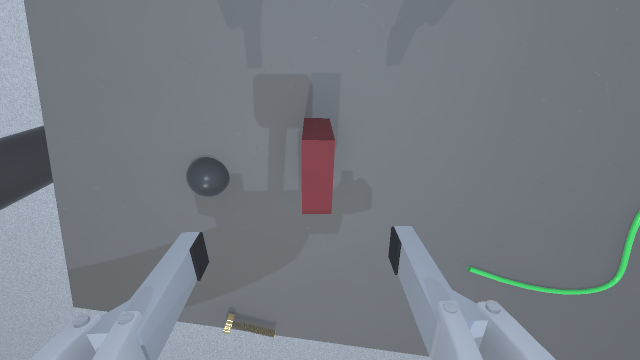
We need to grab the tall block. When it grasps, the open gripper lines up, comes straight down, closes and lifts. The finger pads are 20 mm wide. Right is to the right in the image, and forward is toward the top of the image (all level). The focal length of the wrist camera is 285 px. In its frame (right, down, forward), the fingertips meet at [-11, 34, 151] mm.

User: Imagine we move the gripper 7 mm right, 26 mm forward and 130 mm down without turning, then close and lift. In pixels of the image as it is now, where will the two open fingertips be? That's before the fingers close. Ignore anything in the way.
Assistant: [258, 132] and [365, 130]

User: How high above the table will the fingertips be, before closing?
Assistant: 24 mm

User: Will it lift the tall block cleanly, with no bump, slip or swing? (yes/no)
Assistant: yes

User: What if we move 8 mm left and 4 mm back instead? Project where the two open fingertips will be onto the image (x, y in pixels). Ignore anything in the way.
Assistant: [192, 253] and [374, 248]
